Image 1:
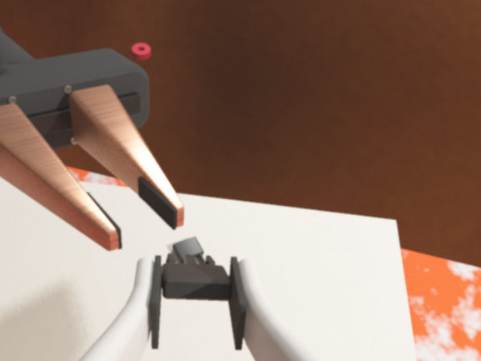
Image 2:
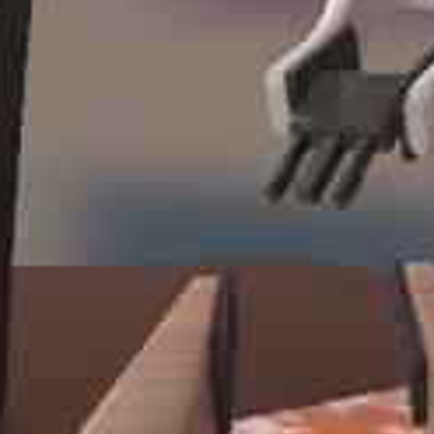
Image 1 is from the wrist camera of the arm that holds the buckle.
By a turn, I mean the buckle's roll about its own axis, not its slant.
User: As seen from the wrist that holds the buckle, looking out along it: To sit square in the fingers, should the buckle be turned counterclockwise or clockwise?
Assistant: Counterclockwise

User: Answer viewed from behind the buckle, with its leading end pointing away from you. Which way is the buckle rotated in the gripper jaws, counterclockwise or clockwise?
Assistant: Clockwise
